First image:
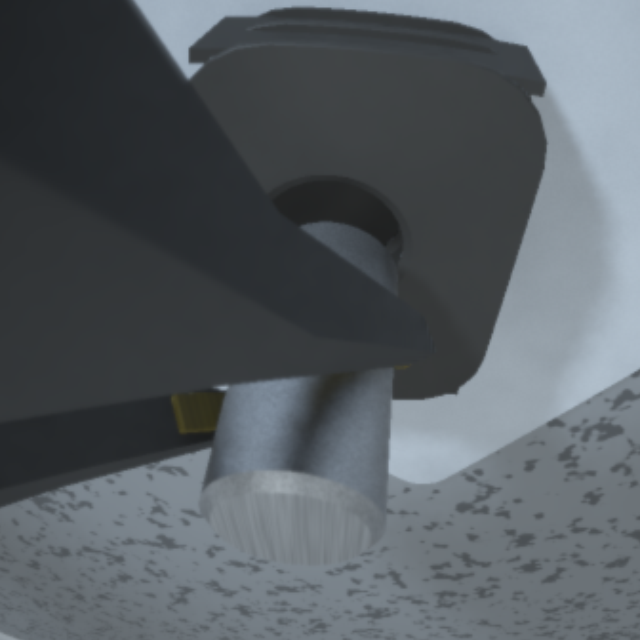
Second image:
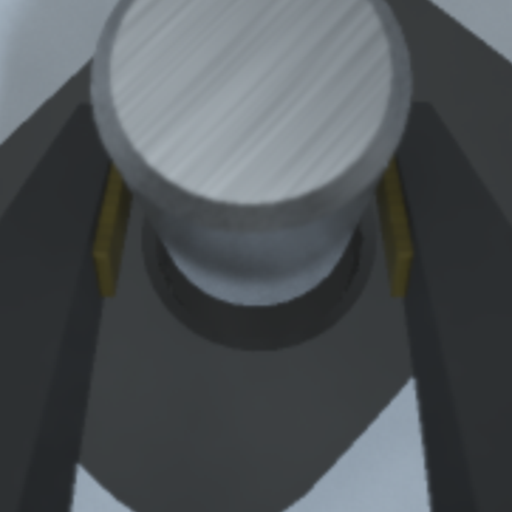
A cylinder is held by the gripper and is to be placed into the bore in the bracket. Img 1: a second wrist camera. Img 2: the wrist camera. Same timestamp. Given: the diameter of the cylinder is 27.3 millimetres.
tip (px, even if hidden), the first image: (331, 271)
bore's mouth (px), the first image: (328, 247)
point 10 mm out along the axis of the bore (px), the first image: (322, 277)
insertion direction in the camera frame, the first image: [0.02, -0.78, 0.62]
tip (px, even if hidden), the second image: (256, 214)
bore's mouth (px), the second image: (259, 235)
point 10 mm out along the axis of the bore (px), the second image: (258, 222)
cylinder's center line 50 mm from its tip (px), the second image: (251, 98)
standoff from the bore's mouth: 7 mm
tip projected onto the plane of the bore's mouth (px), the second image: (256, 223)
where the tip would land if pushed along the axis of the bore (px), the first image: (335, 252)
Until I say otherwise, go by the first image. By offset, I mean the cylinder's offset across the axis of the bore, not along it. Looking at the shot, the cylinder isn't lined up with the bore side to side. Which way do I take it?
Left
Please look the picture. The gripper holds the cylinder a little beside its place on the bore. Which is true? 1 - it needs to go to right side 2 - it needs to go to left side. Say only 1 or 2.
2
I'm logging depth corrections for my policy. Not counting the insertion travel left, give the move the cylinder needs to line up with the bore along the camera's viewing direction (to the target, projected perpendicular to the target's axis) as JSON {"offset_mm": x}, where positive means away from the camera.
{"offset_mm": -1}
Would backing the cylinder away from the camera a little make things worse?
Yes
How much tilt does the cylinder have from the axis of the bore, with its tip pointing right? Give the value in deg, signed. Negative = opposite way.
0
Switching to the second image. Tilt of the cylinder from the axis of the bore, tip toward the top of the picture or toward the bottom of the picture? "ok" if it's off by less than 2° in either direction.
ok
